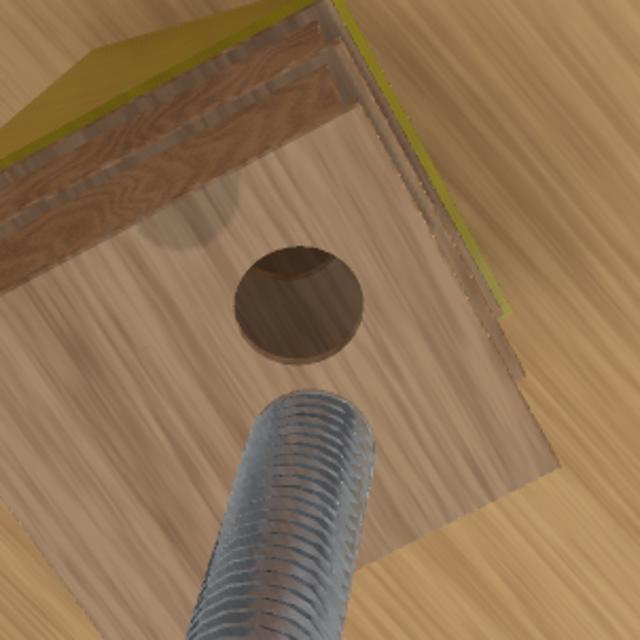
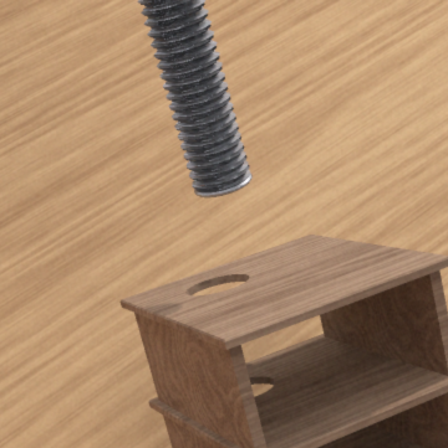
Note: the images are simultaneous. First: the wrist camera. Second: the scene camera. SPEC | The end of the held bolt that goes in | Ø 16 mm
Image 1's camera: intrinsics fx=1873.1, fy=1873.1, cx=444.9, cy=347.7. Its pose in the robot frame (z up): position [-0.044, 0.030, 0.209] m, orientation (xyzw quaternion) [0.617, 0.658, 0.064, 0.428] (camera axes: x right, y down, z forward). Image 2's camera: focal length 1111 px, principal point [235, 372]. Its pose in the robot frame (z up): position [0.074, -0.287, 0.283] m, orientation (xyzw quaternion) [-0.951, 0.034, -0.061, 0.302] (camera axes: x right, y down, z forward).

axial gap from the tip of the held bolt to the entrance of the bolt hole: 25.0 mm
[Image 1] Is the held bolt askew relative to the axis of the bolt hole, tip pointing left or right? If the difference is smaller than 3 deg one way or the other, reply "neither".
right
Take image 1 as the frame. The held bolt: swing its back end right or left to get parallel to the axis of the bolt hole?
right
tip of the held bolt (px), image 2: [223, 186]
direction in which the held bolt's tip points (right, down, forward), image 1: [0.05, -0.40, 0.92]
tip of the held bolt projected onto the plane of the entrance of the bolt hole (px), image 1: [302, 358]
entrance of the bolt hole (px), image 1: [298, 306]
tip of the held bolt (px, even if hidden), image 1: [313, 443]
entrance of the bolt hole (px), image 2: [217, 284]
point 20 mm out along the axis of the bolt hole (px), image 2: [199, 211]
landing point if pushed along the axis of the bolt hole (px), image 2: [246, 277]
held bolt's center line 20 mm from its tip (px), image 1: [294, 521]
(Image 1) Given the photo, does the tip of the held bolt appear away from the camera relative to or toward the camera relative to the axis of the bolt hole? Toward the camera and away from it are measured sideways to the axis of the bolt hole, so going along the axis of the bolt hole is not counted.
away
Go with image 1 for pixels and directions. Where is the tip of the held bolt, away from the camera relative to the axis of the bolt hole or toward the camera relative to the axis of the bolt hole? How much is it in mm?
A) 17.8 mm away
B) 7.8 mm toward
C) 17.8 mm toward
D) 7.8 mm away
D
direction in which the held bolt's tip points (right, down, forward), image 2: [0.25, 0.85, 0.46]
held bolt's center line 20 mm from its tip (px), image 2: [202, 112]
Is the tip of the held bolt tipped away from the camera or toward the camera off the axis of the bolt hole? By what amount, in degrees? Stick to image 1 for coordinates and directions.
2.0 deg away
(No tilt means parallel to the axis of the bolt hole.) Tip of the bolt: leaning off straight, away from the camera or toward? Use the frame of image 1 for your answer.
Away
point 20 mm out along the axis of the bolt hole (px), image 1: [307, 370]
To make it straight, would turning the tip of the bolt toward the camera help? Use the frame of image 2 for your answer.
Yes
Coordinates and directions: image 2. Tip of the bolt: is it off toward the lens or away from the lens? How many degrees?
Away from the lens, 9.7°
